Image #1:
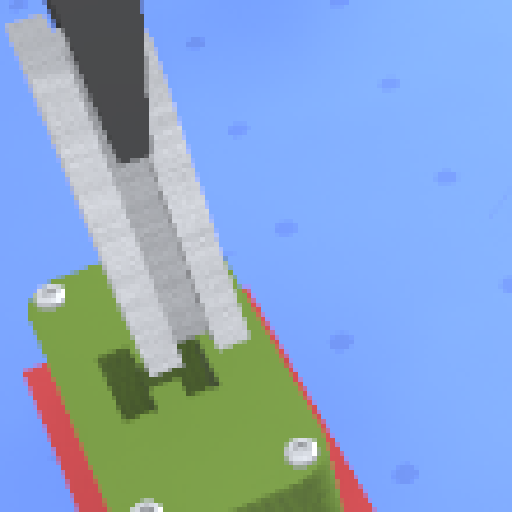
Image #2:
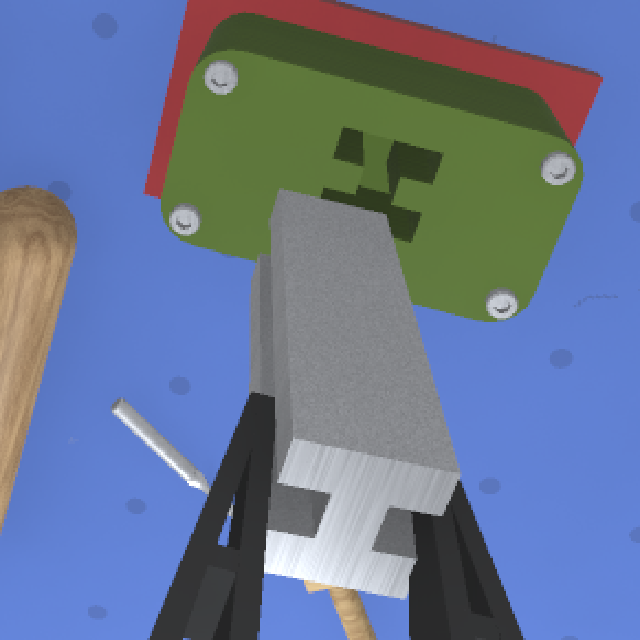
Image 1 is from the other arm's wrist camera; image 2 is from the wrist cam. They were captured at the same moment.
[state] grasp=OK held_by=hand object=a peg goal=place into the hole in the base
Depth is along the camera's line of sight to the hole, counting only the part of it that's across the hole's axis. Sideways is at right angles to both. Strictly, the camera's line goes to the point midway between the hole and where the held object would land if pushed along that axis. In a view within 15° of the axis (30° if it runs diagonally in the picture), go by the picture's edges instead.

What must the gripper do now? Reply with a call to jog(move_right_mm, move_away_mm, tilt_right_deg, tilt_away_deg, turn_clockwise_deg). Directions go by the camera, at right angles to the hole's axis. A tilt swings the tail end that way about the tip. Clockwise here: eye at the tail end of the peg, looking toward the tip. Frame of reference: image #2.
jog(10.9, -3.5, -5, 0, -1)

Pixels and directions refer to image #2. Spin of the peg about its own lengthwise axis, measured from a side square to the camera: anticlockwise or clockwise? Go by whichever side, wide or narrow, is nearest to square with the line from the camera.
clockwise
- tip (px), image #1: (185, 327)
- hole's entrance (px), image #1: (157, 371)
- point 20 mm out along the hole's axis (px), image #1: (130, 297)
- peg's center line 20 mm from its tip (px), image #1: (153, 240)
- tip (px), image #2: (317, 248)
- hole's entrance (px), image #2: (377, 185)
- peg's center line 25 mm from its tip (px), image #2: (328, 335)
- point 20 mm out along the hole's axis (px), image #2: (382, 238)
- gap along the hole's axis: 17.2 mm
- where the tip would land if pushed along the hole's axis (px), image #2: (319, 203)
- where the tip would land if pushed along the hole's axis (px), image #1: (206, 390)

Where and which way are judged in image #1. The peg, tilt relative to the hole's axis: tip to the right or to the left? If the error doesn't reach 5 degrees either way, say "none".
none
